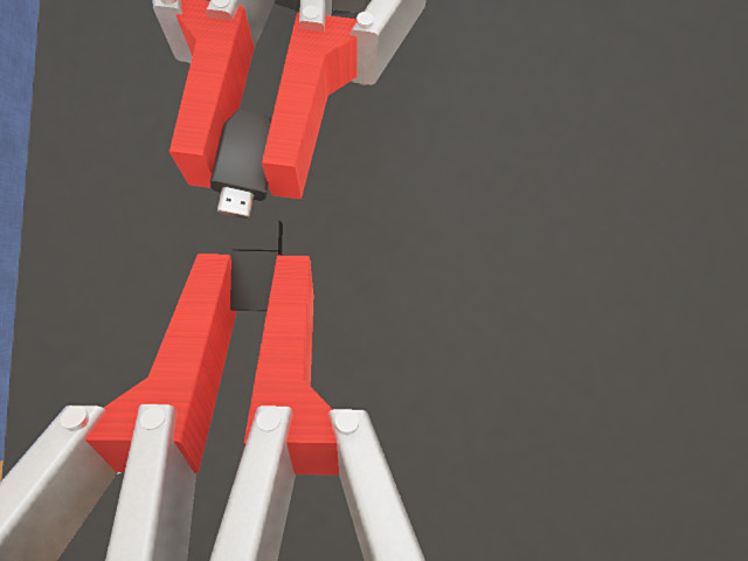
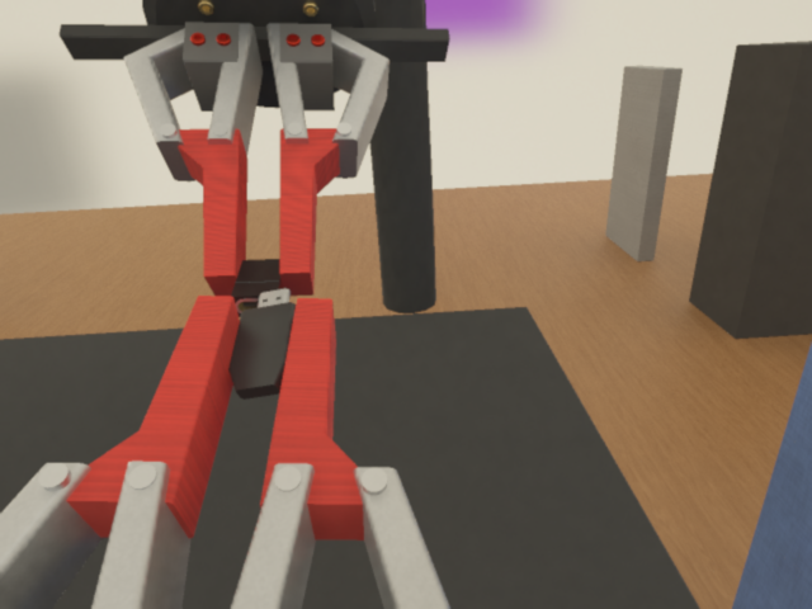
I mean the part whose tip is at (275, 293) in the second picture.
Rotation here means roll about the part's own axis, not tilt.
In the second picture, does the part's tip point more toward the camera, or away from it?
Away

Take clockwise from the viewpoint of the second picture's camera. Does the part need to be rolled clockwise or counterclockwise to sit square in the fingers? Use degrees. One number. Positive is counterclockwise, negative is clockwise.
-14
